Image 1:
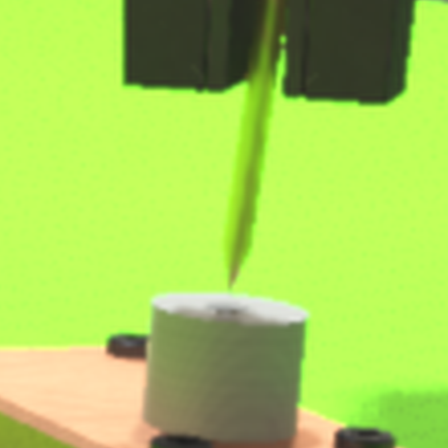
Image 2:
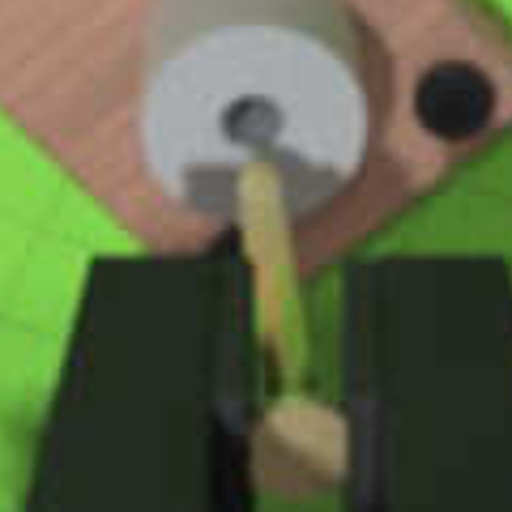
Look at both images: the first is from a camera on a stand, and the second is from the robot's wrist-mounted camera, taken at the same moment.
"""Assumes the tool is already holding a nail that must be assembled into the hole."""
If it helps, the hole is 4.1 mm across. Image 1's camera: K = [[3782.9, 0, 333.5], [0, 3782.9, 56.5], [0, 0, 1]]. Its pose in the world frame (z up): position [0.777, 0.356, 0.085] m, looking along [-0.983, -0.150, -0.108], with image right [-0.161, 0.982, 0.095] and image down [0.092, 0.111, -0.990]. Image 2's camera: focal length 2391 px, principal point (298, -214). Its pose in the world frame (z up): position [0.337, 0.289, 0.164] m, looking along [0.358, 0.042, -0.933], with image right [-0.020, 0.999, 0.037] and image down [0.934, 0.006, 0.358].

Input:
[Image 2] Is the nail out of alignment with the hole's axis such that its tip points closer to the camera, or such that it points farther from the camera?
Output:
closer
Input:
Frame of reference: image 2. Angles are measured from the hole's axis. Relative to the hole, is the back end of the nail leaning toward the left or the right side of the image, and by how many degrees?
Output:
Toward the right side, 3.5 degrees
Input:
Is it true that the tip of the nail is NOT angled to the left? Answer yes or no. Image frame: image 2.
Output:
no
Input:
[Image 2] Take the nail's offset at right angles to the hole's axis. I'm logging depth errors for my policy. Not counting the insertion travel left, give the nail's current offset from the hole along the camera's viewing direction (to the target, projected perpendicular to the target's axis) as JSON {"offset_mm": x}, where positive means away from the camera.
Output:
{"offset_mm": 1.0}
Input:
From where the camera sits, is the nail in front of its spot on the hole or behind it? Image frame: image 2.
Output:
behind
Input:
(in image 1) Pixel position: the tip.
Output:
(230, 290)
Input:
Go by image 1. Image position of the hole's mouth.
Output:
(230, 307)
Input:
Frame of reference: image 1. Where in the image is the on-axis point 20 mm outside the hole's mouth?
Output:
(249, 105)
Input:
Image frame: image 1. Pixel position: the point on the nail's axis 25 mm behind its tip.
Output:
(268, 40)
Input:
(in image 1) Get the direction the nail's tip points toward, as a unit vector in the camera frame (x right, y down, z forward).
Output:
[-0.15, 0.98, 0.16]
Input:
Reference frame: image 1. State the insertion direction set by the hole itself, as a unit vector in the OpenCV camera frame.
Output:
[-0.10, 0.99, 0.11]
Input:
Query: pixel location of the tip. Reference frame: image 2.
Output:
(254, 152)
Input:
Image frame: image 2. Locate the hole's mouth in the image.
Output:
(253, 126)
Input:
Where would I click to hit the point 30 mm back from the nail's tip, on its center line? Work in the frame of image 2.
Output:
(297, 436)
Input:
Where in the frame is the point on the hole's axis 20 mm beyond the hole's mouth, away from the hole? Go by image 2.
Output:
(260, 288)
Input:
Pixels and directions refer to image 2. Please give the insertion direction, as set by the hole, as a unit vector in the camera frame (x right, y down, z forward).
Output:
[-0.04, -0.36, 0.93]
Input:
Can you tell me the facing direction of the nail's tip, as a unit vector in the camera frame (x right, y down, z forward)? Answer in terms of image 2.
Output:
[-0.10, -0.40, 0.91]
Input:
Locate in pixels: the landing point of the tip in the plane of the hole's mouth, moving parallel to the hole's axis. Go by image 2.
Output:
(253, 139)
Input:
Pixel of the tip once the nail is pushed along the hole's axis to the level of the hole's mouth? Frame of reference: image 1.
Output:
(228, 309)
